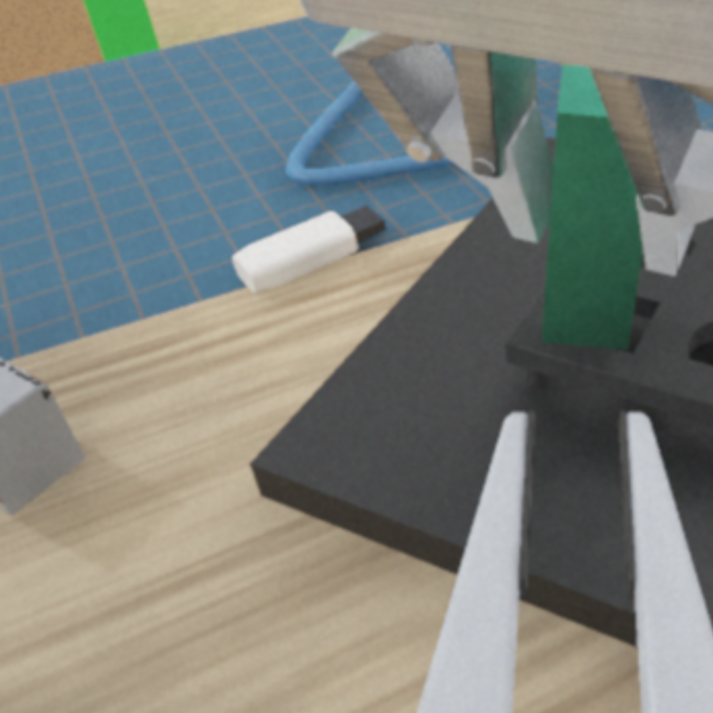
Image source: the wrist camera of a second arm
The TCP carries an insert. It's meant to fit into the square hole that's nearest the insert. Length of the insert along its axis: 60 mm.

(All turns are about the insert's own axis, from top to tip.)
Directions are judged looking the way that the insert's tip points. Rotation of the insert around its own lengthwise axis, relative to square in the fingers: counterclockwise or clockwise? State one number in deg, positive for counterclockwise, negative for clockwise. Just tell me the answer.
21
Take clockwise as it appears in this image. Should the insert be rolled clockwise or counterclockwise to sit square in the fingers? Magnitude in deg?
21 degrees clockwise
